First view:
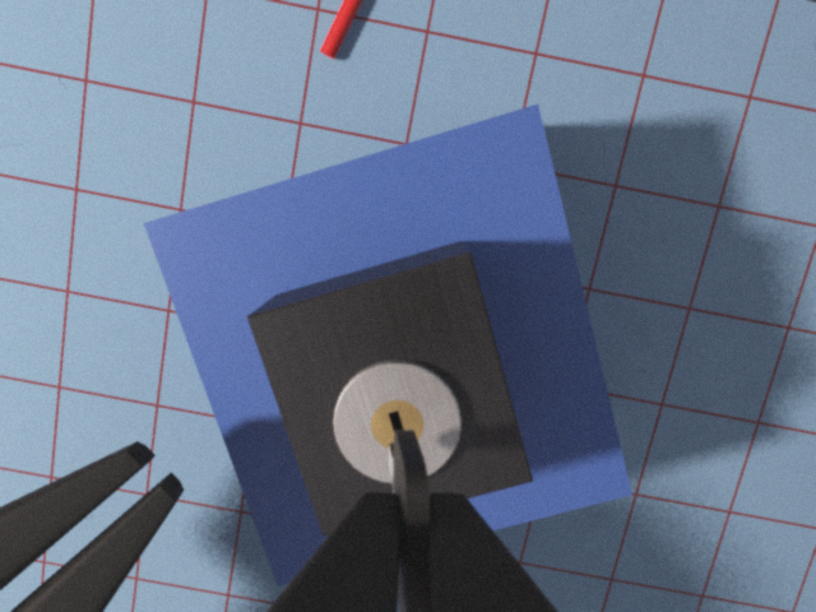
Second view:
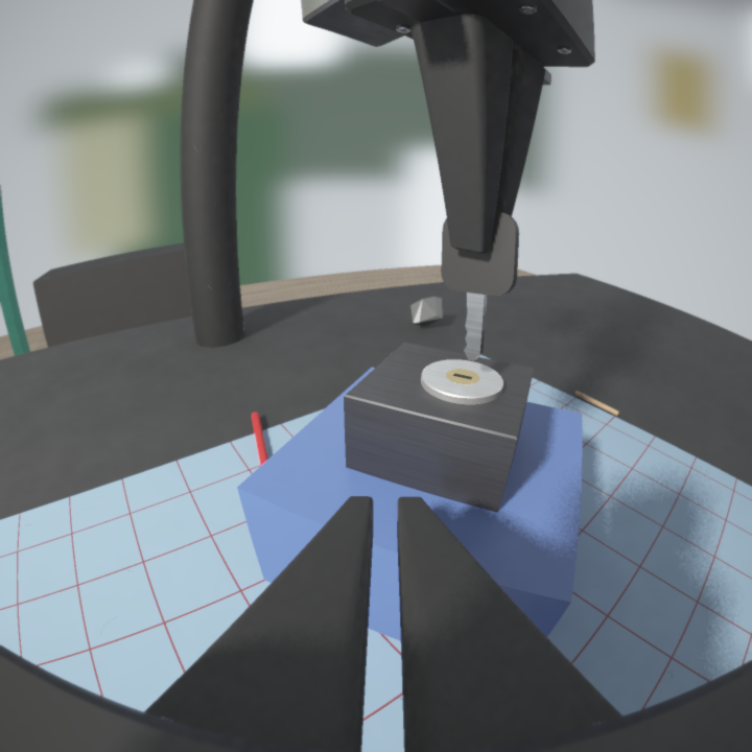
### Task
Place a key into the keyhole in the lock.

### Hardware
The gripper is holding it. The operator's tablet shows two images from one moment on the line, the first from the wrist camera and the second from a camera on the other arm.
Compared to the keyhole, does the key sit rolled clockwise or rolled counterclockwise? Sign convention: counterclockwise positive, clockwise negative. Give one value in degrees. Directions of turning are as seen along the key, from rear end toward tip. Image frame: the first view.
-16
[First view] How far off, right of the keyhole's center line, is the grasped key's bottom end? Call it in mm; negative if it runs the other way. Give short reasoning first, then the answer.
Tip at (393, 452), keyhole at (397, 425)
Gap along the axis ≈ 8.2 mm
Pushed straight in, it lands at (394, 438)
Its miss has a component of 1.3 px left
Scale that way ≈ 4.13 px/mm
Offset = 1.3 / 4.13 = 0.3 mm
Answer: -0.3
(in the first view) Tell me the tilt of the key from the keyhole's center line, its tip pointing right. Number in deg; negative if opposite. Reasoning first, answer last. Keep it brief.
Tip at (393, 452)
50 mm back along its center line: (417, 563)
If it were straight, that would be at (381, 597)
The difference has a component of 32.5 px right
At about 6.8 px/mm, that's 32.5 / 6.8 = 4.8 mm
Its rear end leans asin(4.8 / 50) = 6° that way, so its tip points left
Answer: -6
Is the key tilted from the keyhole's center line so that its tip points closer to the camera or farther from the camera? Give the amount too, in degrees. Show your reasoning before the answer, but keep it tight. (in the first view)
If it were straight, the key would be seen about 25° from end-on
It's seen about 19° from end-on
Its rear end leans 25 - 19 = 6° closer to the camera, so its tip points farther from the camera
Answer: farther, 6°
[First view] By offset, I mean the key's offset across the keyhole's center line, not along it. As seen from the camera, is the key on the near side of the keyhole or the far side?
far
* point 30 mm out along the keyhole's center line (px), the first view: (392, 484)
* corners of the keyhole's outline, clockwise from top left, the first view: (387, 413), (398, 410), (406, 437), (396, 439)
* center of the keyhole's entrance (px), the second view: (462, 376)
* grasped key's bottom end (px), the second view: (472, 359)
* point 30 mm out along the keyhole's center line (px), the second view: (471, 298)
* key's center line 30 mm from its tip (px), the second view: (477, 275)
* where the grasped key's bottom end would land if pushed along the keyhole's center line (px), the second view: (469, 379)
